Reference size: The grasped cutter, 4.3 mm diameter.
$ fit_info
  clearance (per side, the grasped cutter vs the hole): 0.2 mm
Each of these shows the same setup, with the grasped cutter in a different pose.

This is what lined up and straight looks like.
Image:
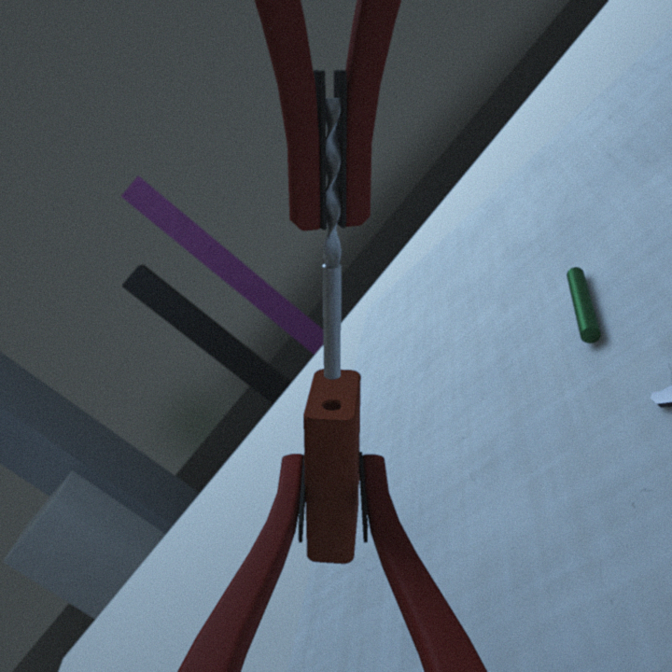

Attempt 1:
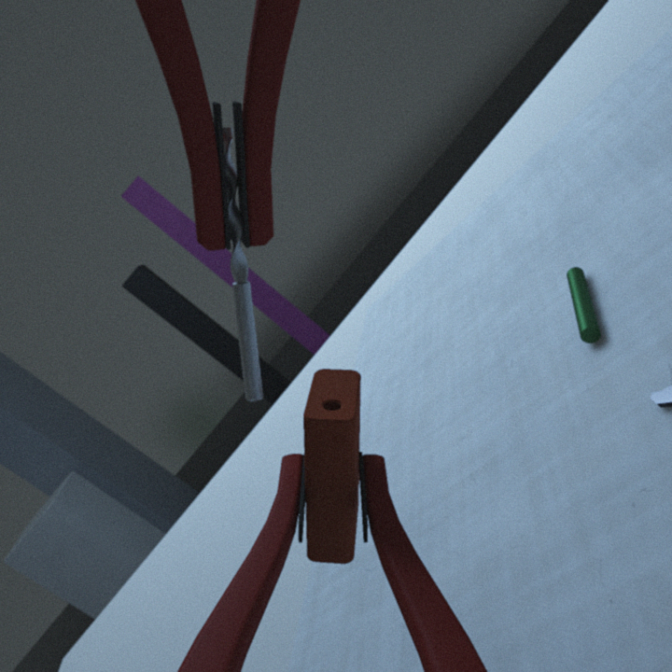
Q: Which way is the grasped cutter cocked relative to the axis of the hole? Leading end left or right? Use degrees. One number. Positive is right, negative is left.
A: 4
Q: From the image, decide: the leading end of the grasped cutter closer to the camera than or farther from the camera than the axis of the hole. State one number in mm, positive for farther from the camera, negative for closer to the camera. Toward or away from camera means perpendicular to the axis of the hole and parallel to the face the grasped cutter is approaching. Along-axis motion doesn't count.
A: -1.2

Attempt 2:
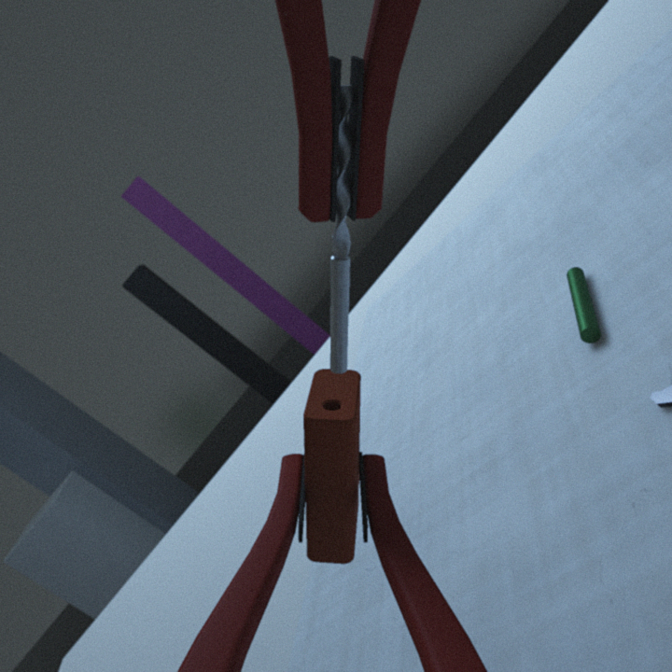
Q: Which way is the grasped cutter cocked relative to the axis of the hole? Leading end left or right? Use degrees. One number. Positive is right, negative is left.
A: -1
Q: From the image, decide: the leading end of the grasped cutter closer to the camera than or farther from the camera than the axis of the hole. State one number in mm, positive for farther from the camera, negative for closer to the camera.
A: -1.8

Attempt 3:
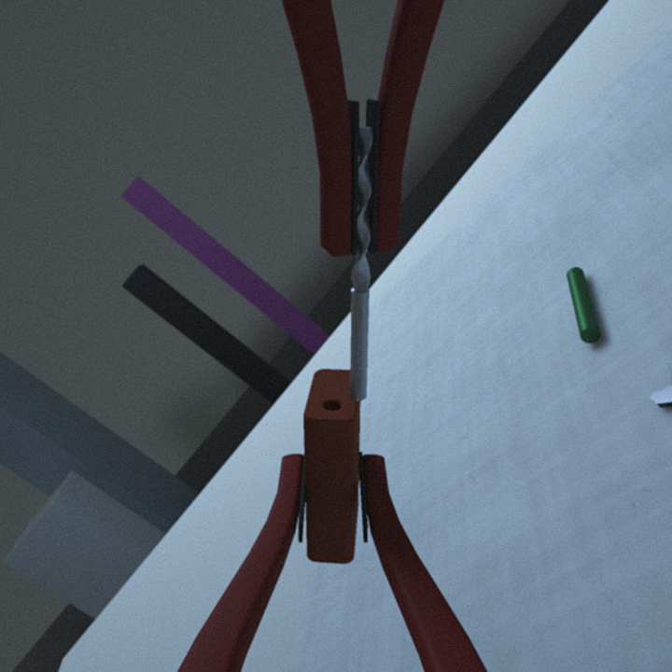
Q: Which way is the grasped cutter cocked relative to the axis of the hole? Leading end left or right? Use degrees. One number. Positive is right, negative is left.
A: 0
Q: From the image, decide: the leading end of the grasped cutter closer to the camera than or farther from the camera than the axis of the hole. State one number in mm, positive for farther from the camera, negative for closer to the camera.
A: -0.5

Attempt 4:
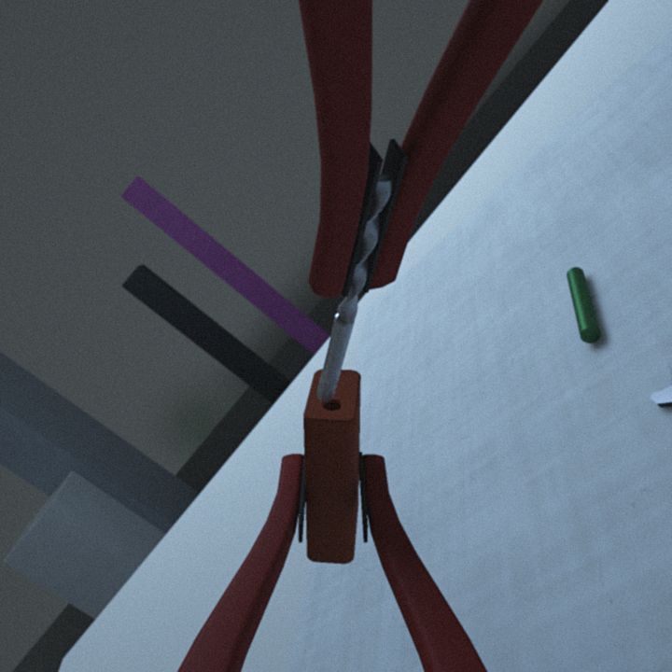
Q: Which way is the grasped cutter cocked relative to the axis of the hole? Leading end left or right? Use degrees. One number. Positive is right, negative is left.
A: -9
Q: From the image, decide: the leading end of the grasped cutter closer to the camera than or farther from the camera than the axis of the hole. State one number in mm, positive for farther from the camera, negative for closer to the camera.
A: -2.8
